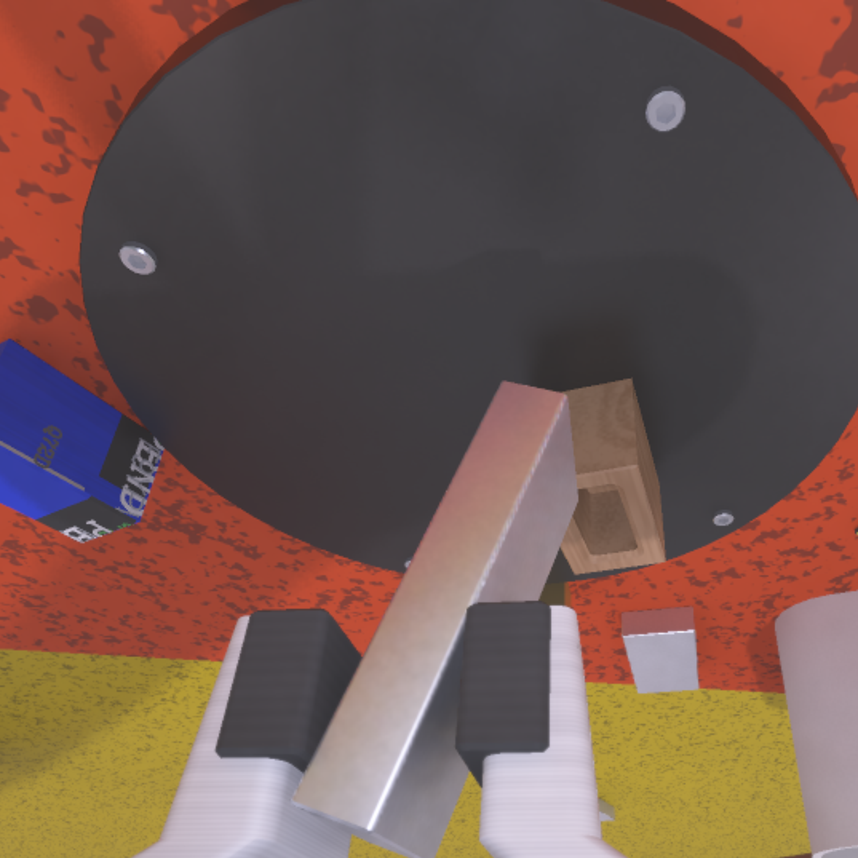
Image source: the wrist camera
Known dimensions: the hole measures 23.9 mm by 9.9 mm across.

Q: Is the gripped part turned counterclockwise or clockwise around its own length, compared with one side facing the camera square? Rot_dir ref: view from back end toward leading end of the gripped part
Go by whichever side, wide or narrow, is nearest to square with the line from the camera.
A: Counterclockwise

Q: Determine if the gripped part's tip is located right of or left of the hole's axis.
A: Left

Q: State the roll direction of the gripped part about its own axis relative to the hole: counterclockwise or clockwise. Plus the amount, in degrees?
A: 11° clockwise

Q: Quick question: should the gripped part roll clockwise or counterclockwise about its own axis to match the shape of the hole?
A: Counterclockwise

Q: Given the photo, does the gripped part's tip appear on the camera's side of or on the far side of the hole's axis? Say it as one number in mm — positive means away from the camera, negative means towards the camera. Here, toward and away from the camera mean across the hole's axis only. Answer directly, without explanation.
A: -40.0

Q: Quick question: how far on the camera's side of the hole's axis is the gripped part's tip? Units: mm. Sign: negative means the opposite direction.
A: 40.0

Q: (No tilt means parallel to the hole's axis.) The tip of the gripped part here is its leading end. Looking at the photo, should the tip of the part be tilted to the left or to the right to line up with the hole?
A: To the left.
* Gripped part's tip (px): [543, 445]
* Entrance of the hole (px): [602, 527]
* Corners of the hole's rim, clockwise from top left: [560, 496], [615, 487], [639, 554], [591, 561]
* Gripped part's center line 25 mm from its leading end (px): [471, 606]

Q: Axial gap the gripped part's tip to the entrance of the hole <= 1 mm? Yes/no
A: No
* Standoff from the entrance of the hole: 12.6 mm
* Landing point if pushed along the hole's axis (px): [544, 375]
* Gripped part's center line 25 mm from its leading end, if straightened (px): [542, 613]
